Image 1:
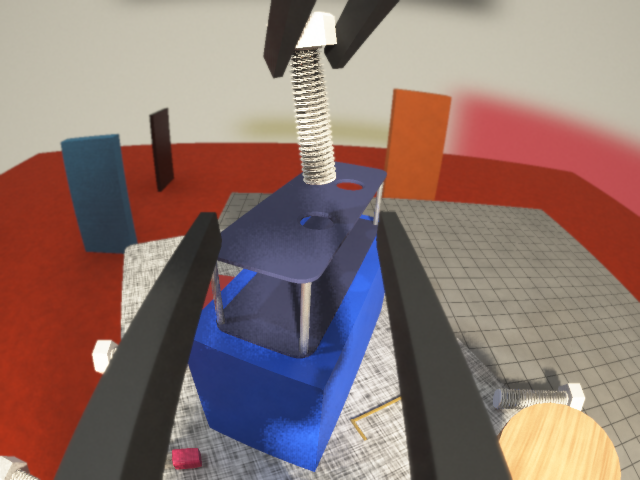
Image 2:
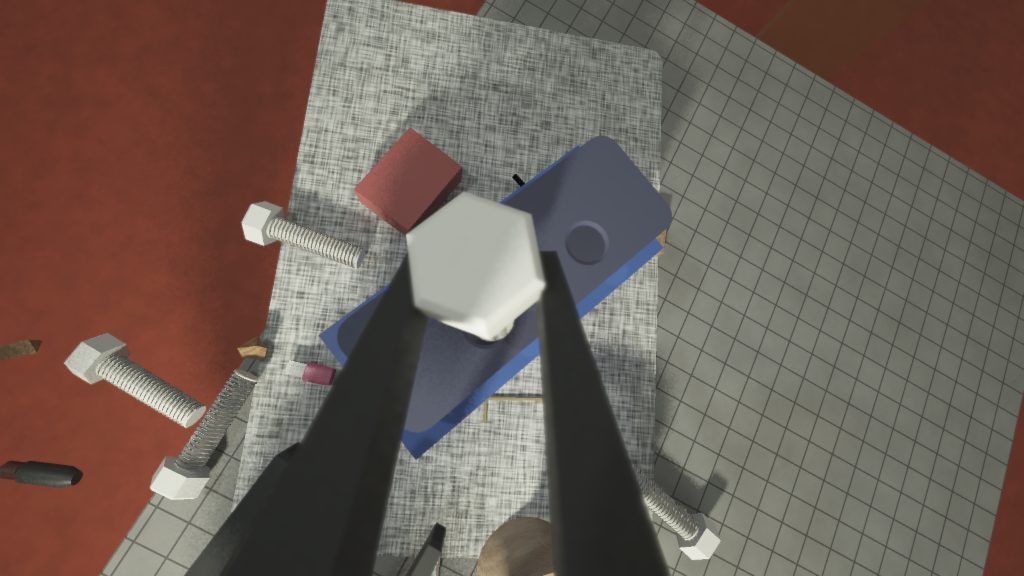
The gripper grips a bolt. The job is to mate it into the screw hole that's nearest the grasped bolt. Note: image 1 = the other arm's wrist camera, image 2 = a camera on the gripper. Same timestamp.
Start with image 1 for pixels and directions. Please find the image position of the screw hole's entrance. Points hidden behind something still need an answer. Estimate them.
x=317, y=220

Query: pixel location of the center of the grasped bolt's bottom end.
x=319, y=179

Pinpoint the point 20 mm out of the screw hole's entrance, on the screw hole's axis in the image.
x=318, y=190

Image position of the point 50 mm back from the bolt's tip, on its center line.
x=309, y=95

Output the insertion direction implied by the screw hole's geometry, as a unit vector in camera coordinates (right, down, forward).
[-0.05, 0.87, 0.50]

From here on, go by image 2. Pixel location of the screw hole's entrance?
x=485, y=324

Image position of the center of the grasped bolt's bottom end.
x=491, y=319

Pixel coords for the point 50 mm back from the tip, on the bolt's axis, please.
x=485, y=296

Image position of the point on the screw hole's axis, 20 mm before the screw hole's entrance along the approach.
x=489, y=320

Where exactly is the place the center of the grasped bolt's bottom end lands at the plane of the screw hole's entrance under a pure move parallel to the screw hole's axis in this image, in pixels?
x=486, y=324

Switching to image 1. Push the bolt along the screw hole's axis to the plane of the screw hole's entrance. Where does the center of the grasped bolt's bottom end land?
x=317, y=220

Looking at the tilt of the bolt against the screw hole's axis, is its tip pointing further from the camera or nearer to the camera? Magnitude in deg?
further, 1°

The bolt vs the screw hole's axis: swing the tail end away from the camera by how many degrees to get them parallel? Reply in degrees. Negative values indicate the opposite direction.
1

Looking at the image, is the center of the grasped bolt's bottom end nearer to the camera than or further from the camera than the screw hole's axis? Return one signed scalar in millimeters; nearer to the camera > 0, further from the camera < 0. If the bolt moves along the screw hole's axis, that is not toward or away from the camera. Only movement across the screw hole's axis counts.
0.1
